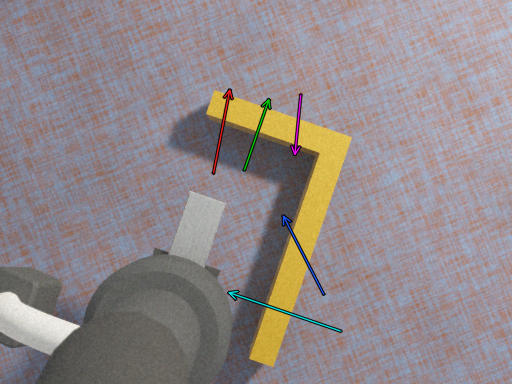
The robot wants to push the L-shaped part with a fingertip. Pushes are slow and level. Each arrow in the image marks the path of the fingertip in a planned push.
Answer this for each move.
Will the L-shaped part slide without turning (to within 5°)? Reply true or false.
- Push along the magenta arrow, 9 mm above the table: true
